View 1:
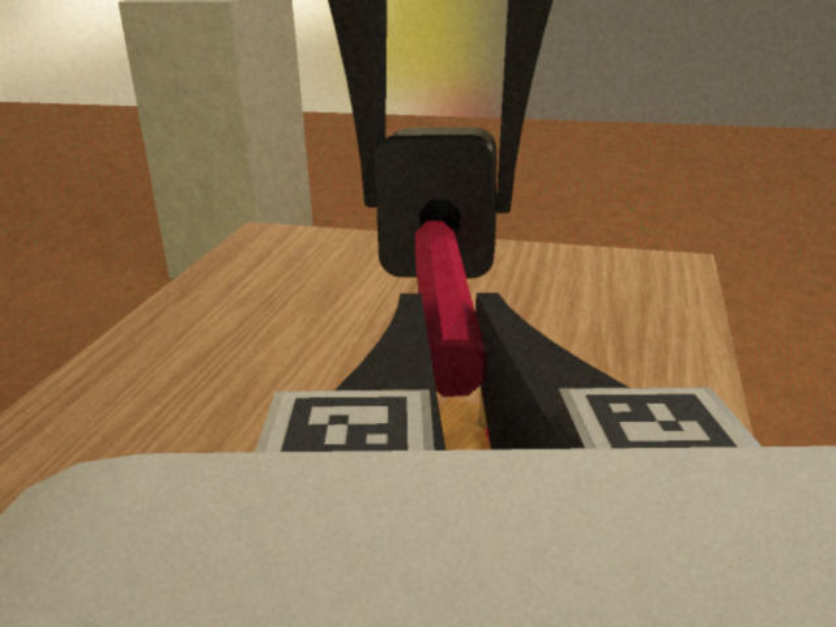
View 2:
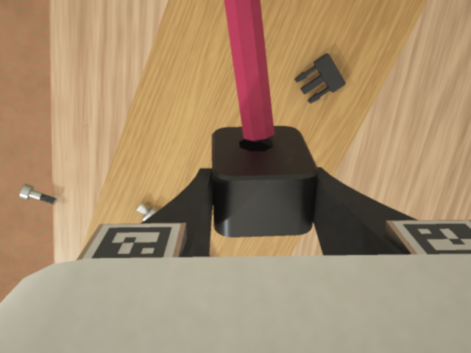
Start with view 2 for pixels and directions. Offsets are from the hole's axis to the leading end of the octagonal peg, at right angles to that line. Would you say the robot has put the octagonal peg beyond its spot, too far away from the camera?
Yes

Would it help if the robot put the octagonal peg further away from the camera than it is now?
No

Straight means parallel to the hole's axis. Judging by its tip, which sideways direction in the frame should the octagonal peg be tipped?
Left

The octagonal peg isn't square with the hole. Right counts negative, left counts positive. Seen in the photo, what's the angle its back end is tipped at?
8.0°

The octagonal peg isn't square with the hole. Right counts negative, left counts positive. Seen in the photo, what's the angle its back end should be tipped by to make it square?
-8.0°

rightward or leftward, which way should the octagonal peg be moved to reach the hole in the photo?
leftward

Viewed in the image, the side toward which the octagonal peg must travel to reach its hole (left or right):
Left

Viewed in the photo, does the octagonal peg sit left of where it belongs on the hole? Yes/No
No
